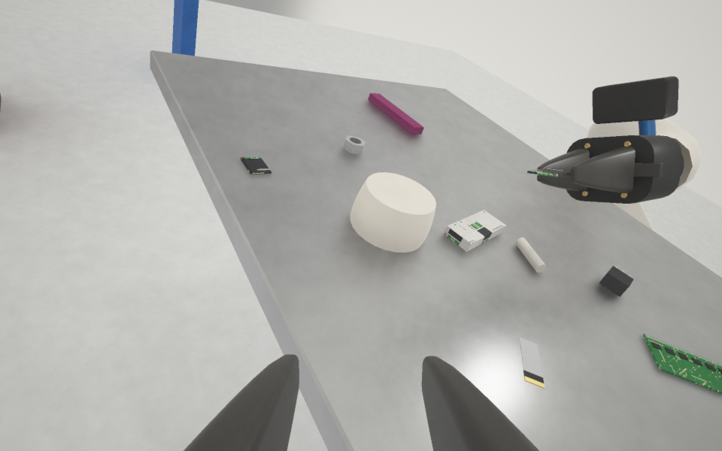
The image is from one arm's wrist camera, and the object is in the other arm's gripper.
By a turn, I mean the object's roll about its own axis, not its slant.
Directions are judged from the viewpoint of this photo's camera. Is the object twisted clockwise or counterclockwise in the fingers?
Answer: Clockwise

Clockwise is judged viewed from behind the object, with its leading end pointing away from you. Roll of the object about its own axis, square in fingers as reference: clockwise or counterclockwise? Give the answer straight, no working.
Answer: Counterclockwise

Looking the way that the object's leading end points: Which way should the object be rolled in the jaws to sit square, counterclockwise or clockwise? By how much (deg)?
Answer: 7° clockwise
